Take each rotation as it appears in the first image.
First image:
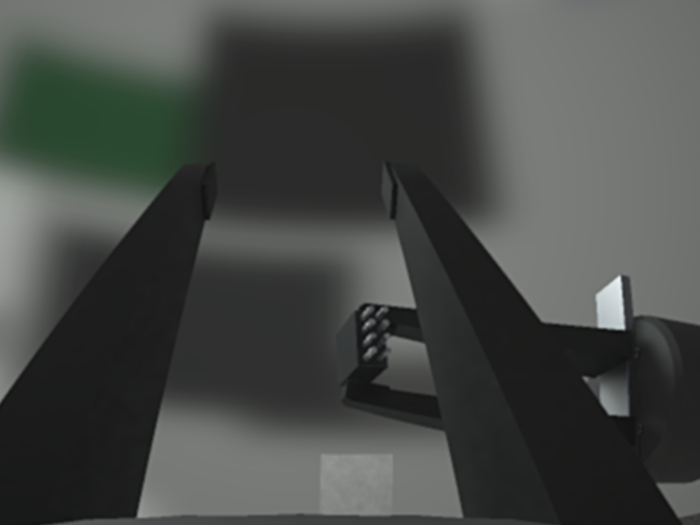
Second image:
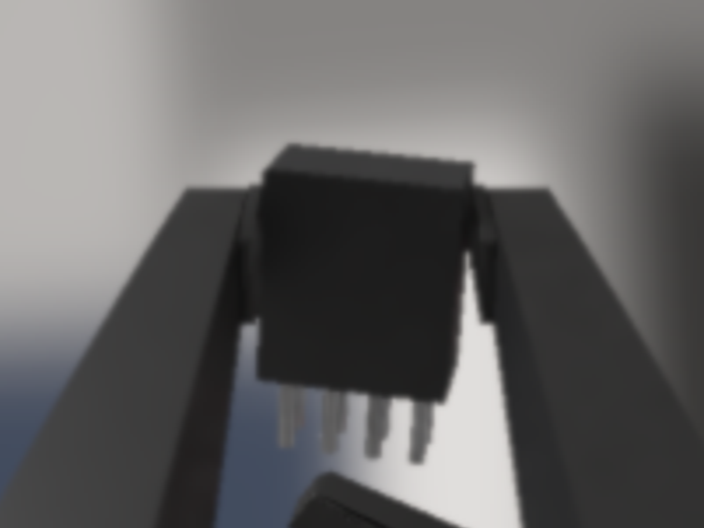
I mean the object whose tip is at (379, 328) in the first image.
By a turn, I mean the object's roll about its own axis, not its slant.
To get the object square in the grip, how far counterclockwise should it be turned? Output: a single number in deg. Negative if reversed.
-11
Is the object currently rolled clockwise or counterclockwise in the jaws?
Counterclockwise
